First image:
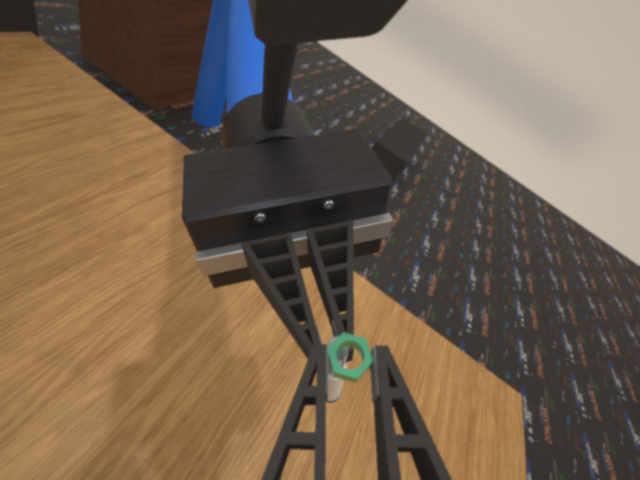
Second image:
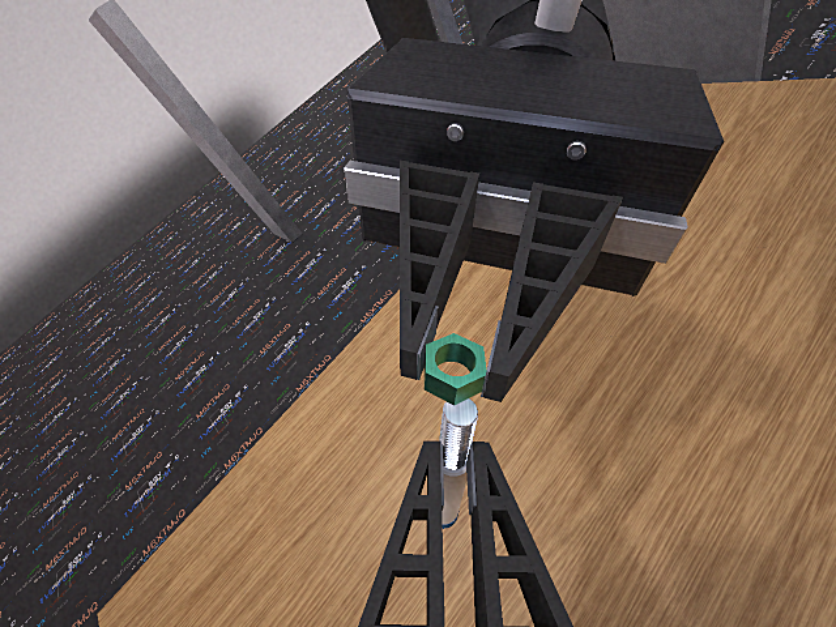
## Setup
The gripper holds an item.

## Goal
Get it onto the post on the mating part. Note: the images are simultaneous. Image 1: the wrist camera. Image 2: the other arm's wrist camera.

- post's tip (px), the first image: (337, 346)
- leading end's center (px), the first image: (348, 360)
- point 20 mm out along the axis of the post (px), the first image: (341, 324)
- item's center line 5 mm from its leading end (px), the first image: (349, 356)
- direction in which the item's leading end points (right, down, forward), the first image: [0.01, 0.58, 0.82]
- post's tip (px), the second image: (460, 410)
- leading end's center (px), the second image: (452, 377)
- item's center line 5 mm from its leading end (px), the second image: (454, 364)
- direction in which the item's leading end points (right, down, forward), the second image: [-0.04, 0.69, 0.73]
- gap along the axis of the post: 3.3 mm
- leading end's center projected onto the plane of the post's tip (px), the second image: (451, 385)
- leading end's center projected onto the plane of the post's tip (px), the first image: (348, 363)

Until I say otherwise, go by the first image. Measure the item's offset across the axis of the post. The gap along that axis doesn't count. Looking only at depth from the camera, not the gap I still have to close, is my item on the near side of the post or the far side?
It's on the near side.

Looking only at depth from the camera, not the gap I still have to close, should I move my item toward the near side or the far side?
Toward the far side.
